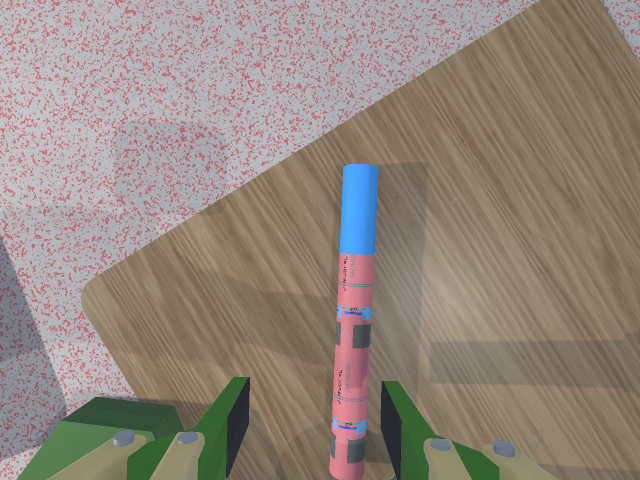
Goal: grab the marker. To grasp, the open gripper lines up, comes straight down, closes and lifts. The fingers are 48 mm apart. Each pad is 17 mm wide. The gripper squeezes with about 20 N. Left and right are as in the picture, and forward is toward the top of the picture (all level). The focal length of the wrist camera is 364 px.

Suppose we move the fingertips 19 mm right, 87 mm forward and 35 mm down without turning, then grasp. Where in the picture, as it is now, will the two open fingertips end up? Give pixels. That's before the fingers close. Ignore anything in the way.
[306, 179] and [409, 182]

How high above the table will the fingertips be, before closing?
8 mm

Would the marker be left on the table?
No.
